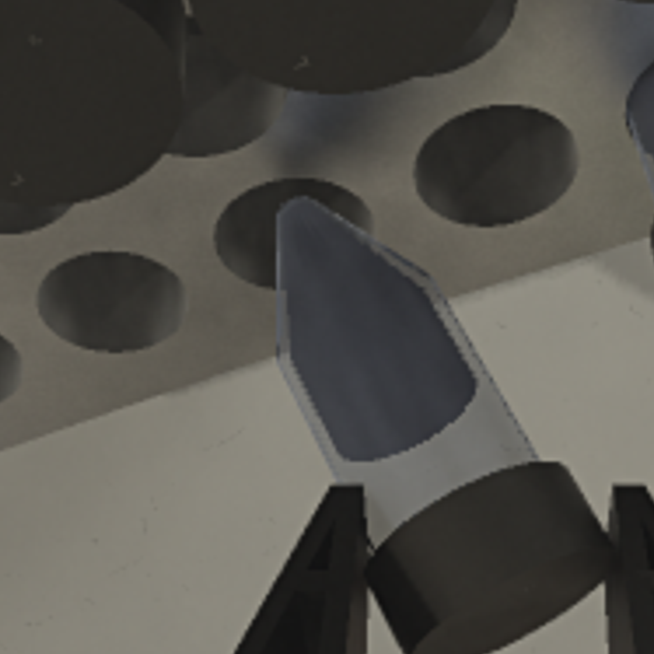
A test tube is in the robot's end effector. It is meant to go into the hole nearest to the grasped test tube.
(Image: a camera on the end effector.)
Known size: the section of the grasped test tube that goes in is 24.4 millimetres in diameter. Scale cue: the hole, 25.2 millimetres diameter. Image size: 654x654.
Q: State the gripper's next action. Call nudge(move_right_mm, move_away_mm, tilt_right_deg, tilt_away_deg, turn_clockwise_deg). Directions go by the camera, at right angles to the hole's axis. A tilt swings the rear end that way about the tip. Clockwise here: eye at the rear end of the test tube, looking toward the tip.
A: nudge(-0.3, 11.0, -20, -7, 0)
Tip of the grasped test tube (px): [295, 210]
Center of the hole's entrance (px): [295, 237]
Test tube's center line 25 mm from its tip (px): [367, 342]
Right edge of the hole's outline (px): [375, 231]
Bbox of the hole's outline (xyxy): [214, 178, 375, 290]
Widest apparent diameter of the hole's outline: 162 px
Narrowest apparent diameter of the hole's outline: 112 px
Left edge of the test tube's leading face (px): [276, 217]
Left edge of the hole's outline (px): [214, 242]
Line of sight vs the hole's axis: 45.9 degrees
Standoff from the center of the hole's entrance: 0.54 cm
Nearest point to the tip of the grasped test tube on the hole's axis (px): [296, 262]
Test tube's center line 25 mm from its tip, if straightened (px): [303, 343]
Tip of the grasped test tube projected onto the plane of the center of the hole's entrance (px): [294, 185]
